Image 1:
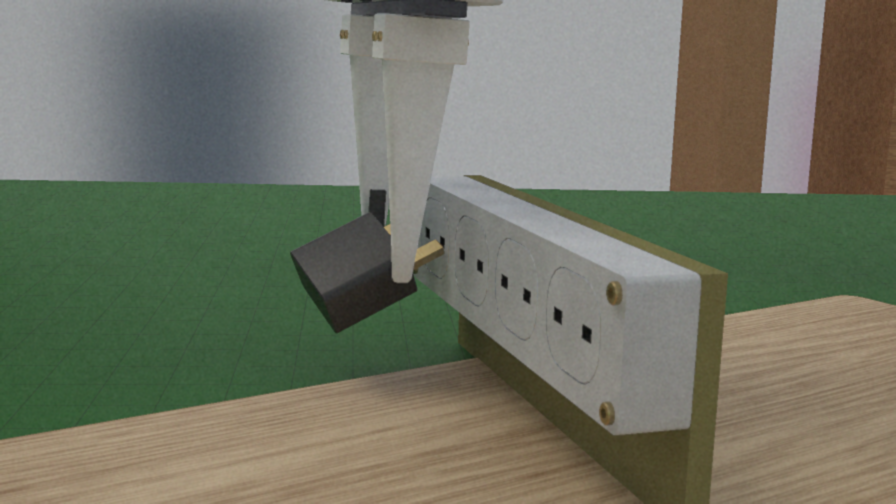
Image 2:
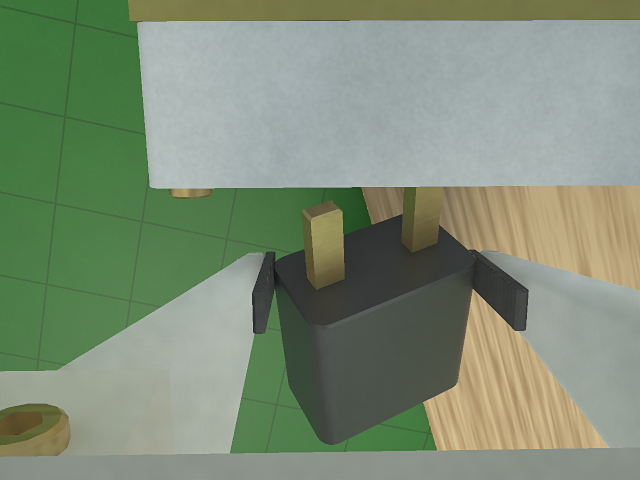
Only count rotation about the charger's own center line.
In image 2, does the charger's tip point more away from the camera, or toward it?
Toward
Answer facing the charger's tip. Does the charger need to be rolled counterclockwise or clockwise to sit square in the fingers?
Clockwise
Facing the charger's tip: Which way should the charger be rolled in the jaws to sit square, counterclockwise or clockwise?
Clockwise
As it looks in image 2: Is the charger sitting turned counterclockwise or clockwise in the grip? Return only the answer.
Counterclockwise
